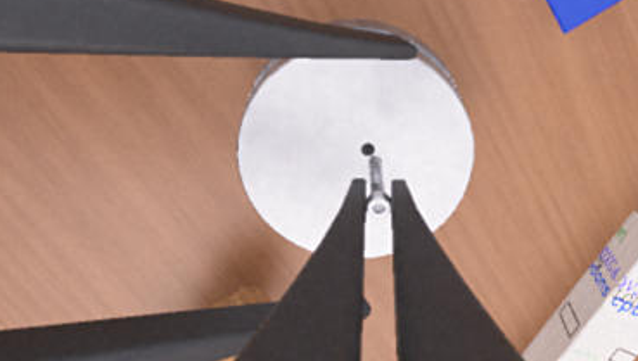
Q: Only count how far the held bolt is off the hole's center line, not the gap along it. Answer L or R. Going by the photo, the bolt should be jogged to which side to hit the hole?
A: L
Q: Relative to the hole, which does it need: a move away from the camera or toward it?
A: away
